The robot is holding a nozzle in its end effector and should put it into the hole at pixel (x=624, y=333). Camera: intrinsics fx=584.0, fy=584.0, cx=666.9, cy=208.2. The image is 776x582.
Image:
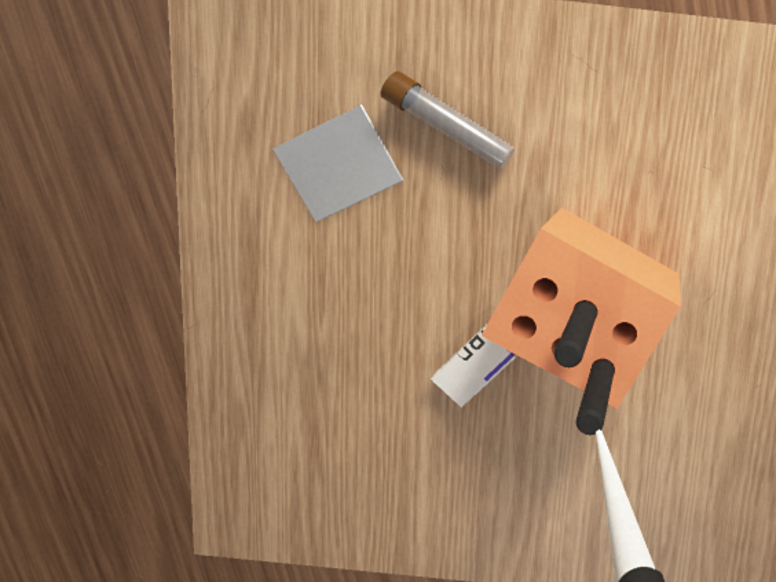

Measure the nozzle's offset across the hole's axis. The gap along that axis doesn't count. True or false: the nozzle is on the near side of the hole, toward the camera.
True
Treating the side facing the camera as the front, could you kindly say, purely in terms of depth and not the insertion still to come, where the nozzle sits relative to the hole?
In front of it
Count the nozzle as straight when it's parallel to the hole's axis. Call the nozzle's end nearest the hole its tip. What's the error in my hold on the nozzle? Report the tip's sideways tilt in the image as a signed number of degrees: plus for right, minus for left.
-19°
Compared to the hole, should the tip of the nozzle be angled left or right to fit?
Right.
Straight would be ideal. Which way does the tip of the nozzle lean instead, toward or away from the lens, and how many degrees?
Toward the lens, 9°
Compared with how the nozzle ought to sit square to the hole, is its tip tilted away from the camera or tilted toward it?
Toward it
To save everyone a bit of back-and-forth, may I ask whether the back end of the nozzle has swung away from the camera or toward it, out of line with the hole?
Away
